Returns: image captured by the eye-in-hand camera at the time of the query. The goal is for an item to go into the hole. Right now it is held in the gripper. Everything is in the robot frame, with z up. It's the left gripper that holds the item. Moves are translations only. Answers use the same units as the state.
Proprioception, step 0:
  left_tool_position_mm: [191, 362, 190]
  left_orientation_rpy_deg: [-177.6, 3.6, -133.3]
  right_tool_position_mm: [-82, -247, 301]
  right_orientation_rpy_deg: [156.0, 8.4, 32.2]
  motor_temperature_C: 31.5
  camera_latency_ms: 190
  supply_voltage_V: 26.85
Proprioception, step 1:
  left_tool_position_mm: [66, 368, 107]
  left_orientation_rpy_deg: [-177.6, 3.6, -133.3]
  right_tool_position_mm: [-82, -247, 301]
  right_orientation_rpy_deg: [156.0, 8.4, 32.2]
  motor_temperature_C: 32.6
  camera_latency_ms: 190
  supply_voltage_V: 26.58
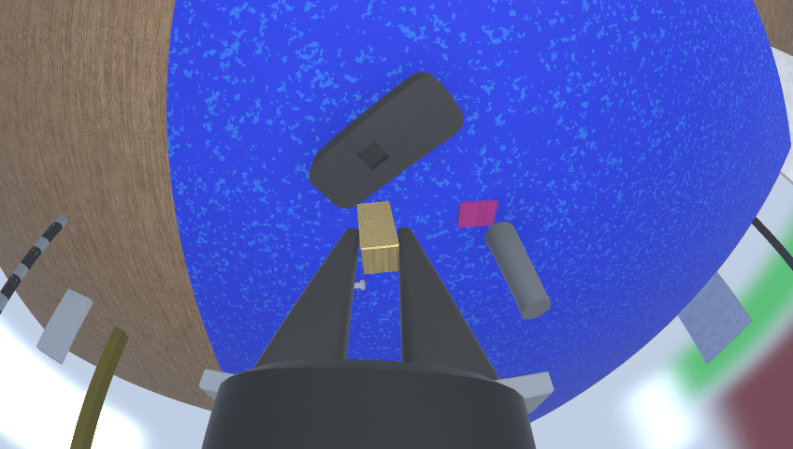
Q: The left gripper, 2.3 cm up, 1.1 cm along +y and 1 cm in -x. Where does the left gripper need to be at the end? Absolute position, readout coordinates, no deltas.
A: [56, 379, 130]
